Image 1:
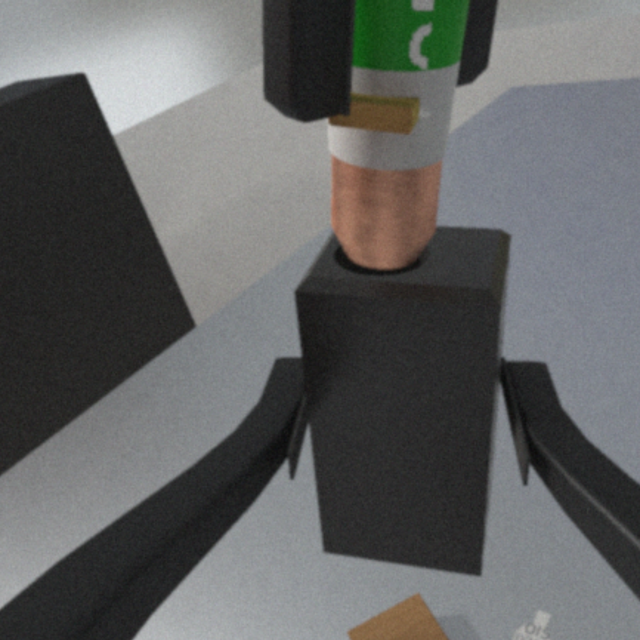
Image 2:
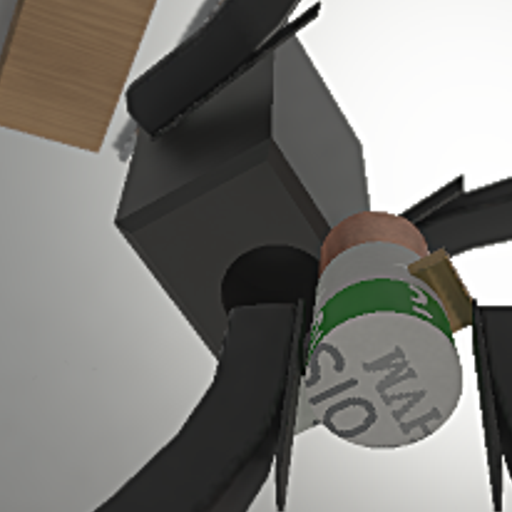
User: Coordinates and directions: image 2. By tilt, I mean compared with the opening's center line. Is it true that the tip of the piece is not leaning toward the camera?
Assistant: Yes
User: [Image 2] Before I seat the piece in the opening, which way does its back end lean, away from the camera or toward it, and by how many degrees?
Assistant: Toward the camera, by 4 degrees.
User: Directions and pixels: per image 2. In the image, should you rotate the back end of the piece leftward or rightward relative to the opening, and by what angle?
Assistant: Rightward, 2°
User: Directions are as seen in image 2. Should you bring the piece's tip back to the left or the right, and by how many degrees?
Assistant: The left, 2°
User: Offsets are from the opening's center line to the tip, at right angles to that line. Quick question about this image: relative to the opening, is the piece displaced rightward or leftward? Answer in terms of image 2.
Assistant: It's displaced rightward.
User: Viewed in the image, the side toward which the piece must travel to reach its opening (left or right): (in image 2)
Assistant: Left
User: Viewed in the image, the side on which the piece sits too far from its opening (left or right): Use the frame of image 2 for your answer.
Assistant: Right
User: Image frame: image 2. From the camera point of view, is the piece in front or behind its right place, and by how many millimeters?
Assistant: In front, 11.7 mm
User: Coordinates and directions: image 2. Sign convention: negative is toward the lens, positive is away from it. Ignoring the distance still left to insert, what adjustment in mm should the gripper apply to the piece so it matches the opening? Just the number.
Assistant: 11.7
